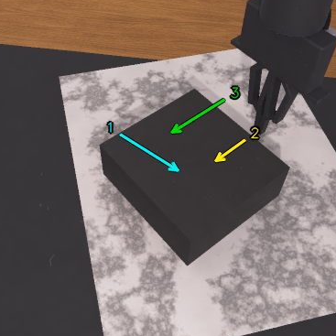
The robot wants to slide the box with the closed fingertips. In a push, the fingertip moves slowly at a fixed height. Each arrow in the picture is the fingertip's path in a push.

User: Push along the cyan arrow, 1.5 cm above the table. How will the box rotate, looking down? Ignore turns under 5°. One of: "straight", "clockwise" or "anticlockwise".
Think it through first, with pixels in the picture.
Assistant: The push goes from (120, 134) to (177, 170).
In the picture, it goes mostly right.
The center of mass is at (191, 170). Projected to the push's height, it's at (190, 177).
The push's line passes through the center of mass.
Pushing right, through the center of mass, slides it with almost no turn.
Answer: straight
